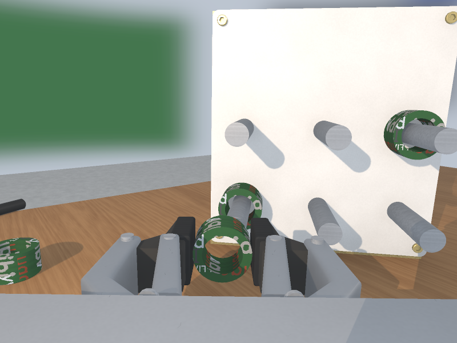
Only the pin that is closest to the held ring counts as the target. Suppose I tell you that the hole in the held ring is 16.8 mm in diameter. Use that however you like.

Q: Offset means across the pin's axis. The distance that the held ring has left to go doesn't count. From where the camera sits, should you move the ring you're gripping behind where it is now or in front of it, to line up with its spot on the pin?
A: In front
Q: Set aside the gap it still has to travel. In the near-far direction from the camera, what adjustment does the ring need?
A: Move it nearer the camera.
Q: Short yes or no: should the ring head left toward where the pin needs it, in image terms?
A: No
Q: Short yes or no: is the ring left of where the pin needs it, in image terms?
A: Yes
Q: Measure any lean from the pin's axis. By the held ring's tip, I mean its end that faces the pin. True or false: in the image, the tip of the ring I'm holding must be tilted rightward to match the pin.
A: True
